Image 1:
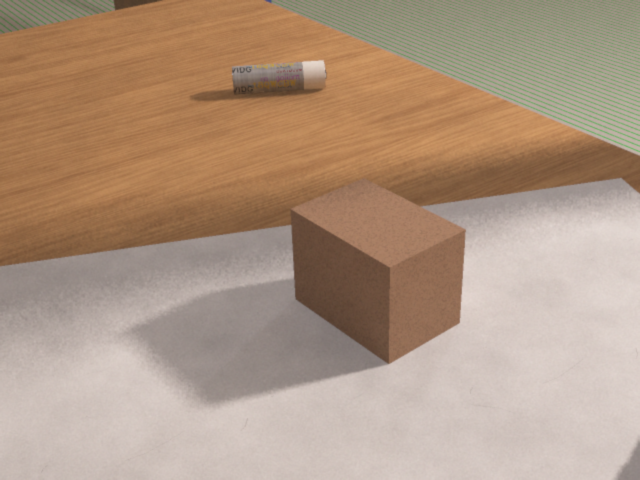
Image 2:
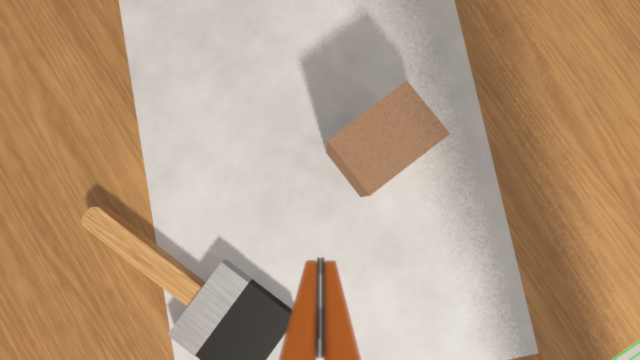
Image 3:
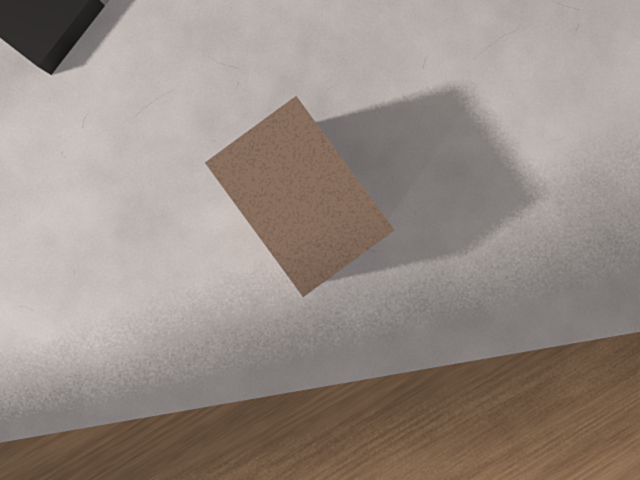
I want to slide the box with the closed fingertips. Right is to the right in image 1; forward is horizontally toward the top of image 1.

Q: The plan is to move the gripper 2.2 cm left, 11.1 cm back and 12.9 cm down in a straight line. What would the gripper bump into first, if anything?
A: Nothing
